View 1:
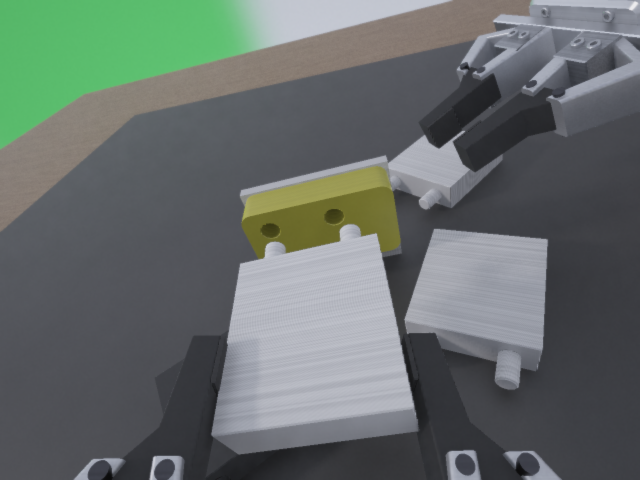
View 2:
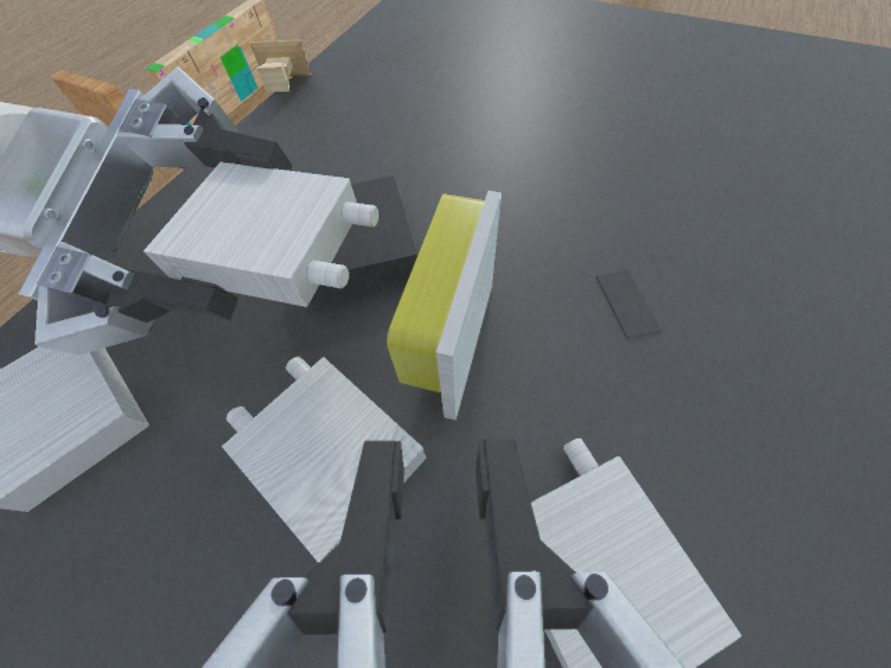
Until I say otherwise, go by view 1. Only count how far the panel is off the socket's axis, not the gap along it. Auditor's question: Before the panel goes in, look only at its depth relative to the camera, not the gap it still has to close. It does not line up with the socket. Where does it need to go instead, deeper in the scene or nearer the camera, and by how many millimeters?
Deeper in the scene, 11.5 mm
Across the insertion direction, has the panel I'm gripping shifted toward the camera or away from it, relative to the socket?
It has shifted toward the camera.
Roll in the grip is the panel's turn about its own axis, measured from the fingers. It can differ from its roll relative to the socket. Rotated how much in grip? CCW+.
+16°
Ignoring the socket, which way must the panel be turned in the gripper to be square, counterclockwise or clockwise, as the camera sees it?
It must be turned clockwise in the gripper.
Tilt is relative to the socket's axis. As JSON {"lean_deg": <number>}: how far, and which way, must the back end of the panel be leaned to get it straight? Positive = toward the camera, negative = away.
{"lean_deg": 2}
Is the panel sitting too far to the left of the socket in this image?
No
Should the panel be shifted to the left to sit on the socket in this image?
Yes
